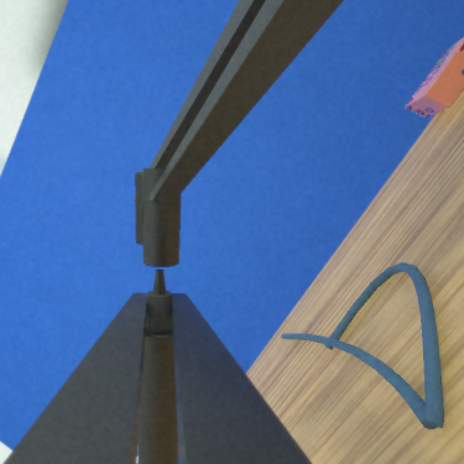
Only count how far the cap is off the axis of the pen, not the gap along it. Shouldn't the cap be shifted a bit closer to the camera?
Yes

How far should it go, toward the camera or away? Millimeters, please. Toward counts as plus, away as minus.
+2.6 mm

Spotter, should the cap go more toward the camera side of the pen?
Yes
